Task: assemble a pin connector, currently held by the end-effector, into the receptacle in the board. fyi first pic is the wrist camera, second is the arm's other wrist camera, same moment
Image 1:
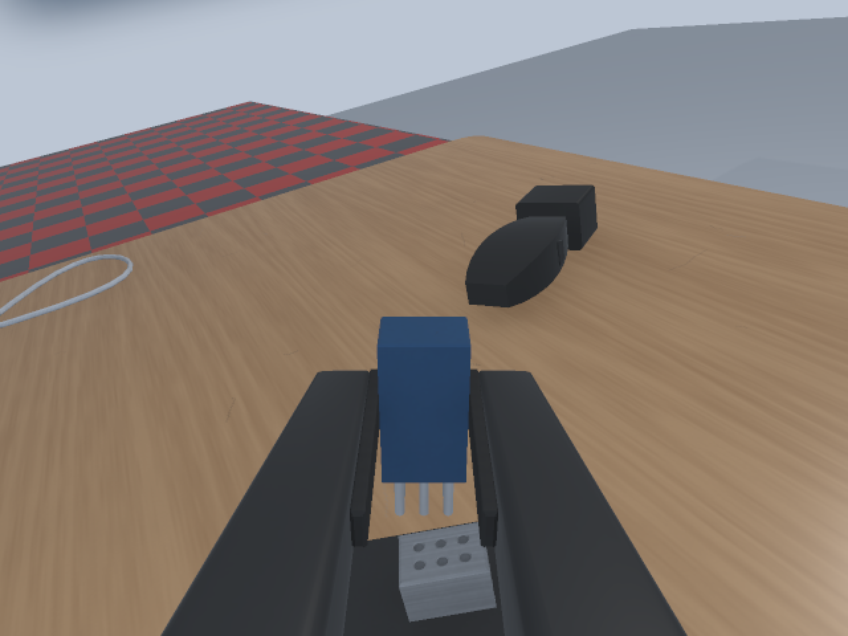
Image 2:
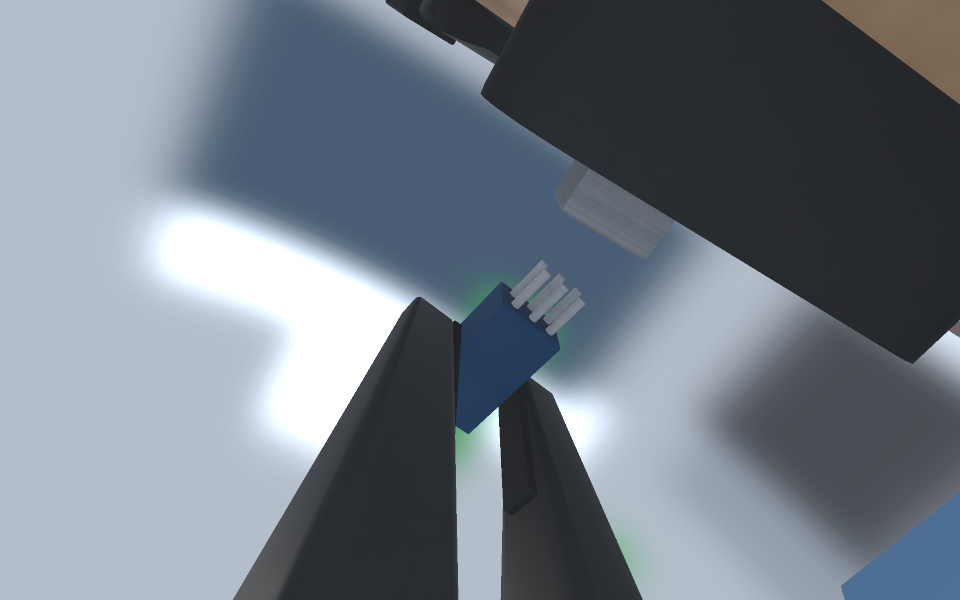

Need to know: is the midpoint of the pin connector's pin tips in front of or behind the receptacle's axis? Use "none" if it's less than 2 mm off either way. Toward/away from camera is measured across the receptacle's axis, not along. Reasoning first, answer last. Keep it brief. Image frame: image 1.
Image 1: tip at (423, 503), receptacle at (441, 551)
Image 2: tip at (564, 281), receptacle at (596, 225)
Let g be the gap along the axis, d the offset away from image 1's camera, and s the offset to the right in image 1
s ≈ -0.8 mm
In image 1 it looks 7.0 mm out along the axis: 0.68 g + 0.73 d = 7.0
In image 2 it looks 9.3 mm out along the axis: 0.99 g - 0.14 d + 0.03 s = 9.3
Solving: g = 9.5 mm, d = 0.7 mm
So: none

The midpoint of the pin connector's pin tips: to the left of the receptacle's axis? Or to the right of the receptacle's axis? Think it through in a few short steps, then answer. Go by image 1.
Tip at (423, 503), receptacle at (441, 551)
Gap along the axis ≈ 9.5 mm
Pushed straight in, it lands at (435, 549)
Its miss has a component of 5.1 px to the left
Scale that way ≈ 6.51 px/mm
Offset = 5.1 / 6.51 = 0.8 mm
So: left

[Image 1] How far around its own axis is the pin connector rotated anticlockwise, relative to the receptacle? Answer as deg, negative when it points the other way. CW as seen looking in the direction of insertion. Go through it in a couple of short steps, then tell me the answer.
Across its tip, its midline runs from (397, 503) to (450, 503)
Matched to the receptacle, that would run from (397, 504) to (450, 503)
So it's rolled about 2° clockwise
So: -2

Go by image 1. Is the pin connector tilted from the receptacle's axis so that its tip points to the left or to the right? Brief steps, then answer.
Tip at (423, 503)
20 mm back along its center line: (423, 389)
If it were straight, that would be at (395, 393)
The difference has a component of 28.2 px to the right
At about 7.5 px/mm, that's 28.2 / 7.5 = 3.8 mm
Its tail end leans asin(3.8 / 20) = 11° that way, so its tip points to the left
So: left
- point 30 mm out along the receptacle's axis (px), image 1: (401, 391)
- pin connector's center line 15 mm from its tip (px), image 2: (497, 347)
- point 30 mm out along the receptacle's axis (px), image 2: (489, 381)
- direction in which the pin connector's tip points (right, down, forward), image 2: [0.65, -0.68, -0.34]
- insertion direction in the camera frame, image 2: [0.50, -0.79, -0.37]
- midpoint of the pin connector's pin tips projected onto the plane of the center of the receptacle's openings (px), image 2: (601, 227)
